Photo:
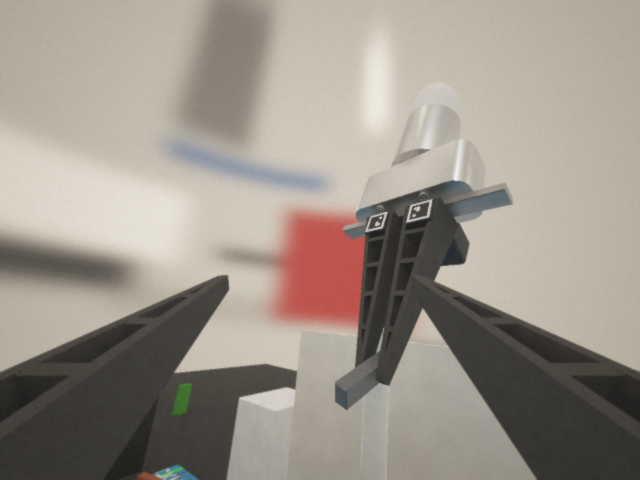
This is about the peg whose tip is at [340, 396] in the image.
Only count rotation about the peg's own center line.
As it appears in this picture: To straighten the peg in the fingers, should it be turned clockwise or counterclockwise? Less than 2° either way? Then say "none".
Counterclockwise
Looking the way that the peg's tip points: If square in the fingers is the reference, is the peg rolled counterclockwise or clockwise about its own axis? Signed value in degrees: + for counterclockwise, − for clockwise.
16
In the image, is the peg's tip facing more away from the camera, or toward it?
Toward
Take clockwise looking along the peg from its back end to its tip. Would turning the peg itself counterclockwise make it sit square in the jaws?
No
